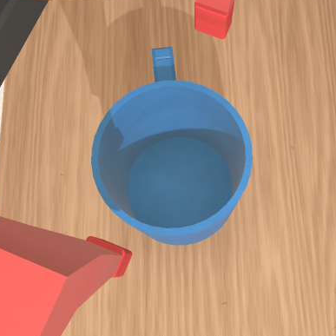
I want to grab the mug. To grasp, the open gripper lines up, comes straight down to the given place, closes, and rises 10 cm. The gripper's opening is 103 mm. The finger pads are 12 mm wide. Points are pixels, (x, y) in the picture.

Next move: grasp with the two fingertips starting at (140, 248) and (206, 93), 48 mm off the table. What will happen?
It's held firmly, and lifts cleanly.
